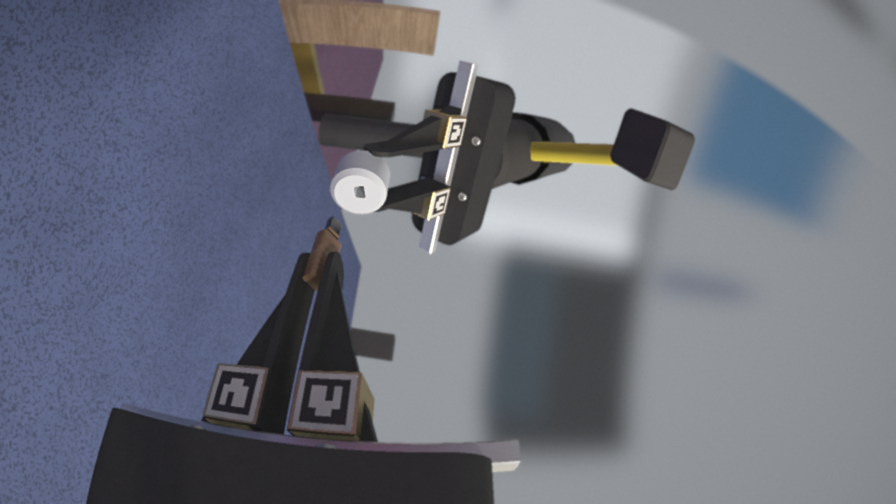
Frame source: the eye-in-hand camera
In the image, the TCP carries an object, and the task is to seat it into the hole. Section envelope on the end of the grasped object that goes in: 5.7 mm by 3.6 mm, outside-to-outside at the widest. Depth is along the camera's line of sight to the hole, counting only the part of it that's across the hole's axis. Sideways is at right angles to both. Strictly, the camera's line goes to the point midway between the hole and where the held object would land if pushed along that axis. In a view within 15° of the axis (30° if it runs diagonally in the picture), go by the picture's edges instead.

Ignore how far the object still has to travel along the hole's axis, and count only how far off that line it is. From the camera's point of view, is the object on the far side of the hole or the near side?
The far side

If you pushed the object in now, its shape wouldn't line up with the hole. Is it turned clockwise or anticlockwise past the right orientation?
It's turned anticlockwise past it.

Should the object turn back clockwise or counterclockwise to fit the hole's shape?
clockwise

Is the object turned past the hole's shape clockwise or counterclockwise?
counterclockwise

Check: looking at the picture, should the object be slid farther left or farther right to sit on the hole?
Farther right
